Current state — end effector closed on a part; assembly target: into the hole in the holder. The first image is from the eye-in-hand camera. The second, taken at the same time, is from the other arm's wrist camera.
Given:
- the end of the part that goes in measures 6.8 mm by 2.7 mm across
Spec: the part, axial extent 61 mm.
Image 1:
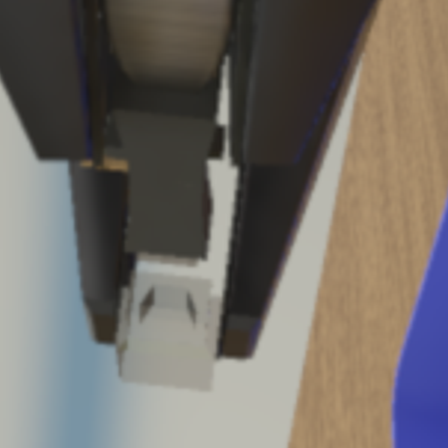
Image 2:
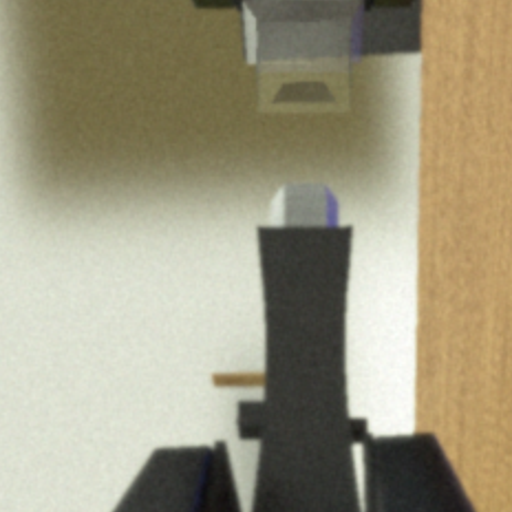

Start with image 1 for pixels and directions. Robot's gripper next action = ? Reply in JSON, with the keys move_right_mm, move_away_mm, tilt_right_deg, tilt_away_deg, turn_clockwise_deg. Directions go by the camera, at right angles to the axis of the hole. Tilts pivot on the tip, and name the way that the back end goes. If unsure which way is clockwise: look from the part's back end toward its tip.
{"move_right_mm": 0.0, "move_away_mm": 0.0, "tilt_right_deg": 0, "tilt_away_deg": 0, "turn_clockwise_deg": 0}
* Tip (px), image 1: (169, 253)
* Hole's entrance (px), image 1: (169, 297)
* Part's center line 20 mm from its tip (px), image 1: (169, 167)
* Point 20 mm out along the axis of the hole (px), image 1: (169, 227)
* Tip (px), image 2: (304, 191)
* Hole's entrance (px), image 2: (304, 92)
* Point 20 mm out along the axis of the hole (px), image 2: (305, 246)
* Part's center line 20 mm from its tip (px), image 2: (305, 369)
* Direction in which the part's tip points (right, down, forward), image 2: [0.00, -0.87, 0.48]
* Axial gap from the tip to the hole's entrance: 13.3 mm
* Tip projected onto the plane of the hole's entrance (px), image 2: (304, 92)
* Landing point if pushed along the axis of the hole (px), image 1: (169, 297)
